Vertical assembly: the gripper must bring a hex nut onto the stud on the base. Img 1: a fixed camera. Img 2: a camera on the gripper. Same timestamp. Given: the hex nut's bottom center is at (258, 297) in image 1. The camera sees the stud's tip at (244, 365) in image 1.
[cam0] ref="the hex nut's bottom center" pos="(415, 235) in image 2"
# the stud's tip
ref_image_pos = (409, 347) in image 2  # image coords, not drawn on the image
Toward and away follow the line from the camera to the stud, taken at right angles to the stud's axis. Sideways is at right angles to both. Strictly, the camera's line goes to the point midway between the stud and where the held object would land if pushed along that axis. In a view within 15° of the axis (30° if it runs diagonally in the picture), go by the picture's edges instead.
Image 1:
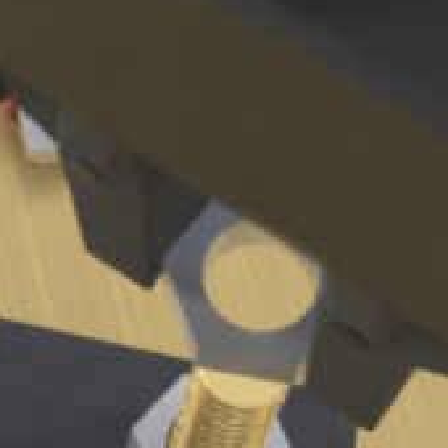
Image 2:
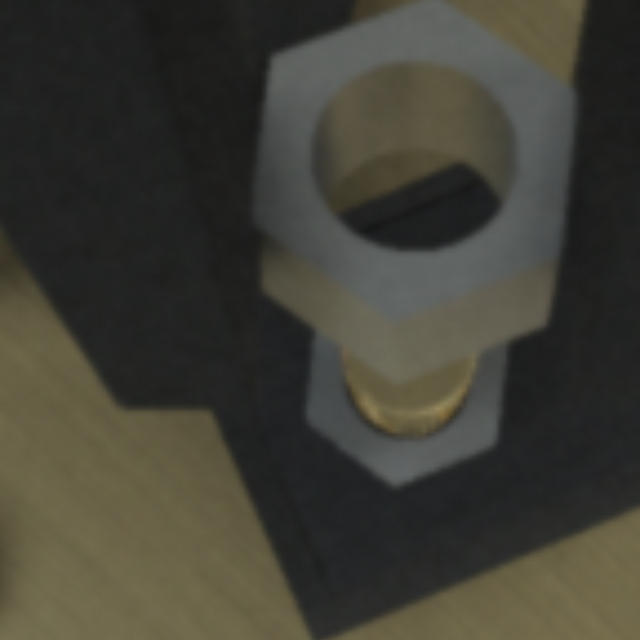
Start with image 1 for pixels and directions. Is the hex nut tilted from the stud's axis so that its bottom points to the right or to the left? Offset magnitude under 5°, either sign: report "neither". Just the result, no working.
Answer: neither
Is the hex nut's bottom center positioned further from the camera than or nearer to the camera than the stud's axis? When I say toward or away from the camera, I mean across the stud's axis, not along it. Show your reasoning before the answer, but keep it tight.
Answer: Bottom at (258, 297), stud at (244, 365)
Gap along the axis ≈ 24.6 mm
Pushed straight on, it lands at (224, 392)
Its miss has a component of 32.0 px nearer to the camera
Scale that way ≈ 7.01 px/mm
Offset = 32.0 / 7.01 = 4.6 mm
Answer: nearer
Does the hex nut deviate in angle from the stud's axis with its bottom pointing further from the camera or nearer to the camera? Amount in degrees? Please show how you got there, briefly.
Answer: Bottom at (258, 297)
10 mm back along its center line: (260, 275)
If it were straight, that would be at (273, 255)
The difference has a component of 21.5 px nearer to the camera
At about 7.52 px/mm, that's 21.5 / 7.52 = 2.9 mm
Its back end leans asin(2.9 / 10) = 17° that way, so its bottom points further from the camera
Answer: further, 17°
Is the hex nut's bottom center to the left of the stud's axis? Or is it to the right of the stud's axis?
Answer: left
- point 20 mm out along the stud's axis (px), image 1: (272, 288)
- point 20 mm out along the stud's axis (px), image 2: (412, 314)
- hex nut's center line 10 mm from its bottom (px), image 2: (414, 157)
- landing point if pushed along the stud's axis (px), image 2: (411, 290)
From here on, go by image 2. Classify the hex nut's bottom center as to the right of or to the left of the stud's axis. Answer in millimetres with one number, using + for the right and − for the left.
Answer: 0.1
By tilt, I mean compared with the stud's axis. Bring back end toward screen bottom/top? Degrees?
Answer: Toward screen bottom, 17°
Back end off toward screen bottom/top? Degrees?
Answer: Toward screen top, 17°
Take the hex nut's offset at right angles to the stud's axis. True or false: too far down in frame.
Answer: False
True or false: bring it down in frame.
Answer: True
